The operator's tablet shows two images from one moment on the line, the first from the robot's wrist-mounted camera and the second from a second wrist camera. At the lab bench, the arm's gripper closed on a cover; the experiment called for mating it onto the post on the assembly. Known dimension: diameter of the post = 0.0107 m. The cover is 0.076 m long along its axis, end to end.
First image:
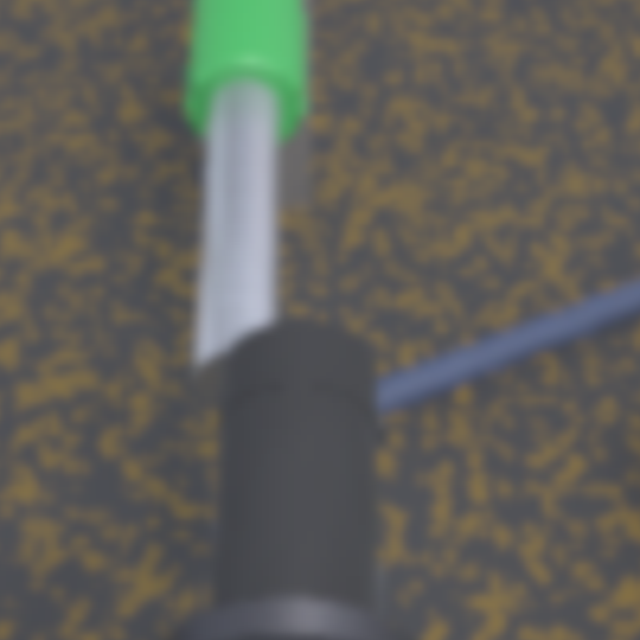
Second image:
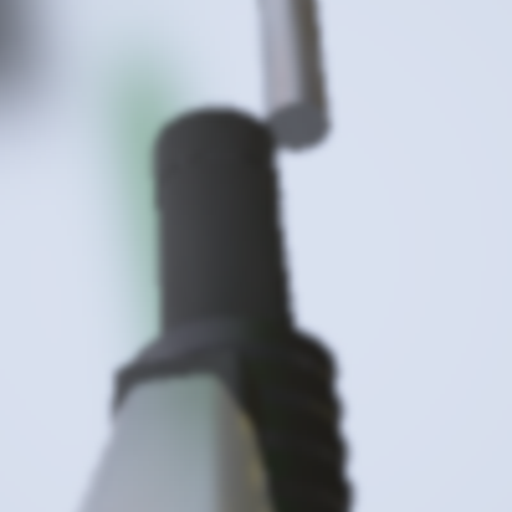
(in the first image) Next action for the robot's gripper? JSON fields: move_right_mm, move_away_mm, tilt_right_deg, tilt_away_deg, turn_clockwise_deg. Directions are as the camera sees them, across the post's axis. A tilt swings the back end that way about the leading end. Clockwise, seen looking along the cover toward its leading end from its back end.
{"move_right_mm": -7.6, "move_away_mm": 11.2, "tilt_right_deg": 1, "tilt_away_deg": -3, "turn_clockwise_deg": 0}
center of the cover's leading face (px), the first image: [299, 371]
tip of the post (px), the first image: [235, 380]
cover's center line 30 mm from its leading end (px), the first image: [293, 588]
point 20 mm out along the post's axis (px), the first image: [231, 503]
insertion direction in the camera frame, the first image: [0.00, -0.77, 0.64]
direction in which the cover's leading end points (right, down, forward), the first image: [0.02, -0.80, 0.61]
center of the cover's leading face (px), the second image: [214, 149]
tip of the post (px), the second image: [297, 128]
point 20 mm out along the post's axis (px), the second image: [304, 225]
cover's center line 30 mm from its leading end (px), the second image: [226, 315]
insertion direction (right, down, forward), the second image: [-0.01, -0.76, 0.65]
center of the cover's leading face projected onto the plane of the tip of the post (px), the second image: [214, 104]
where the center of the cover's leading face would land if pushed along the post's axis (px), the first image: [298, 315]
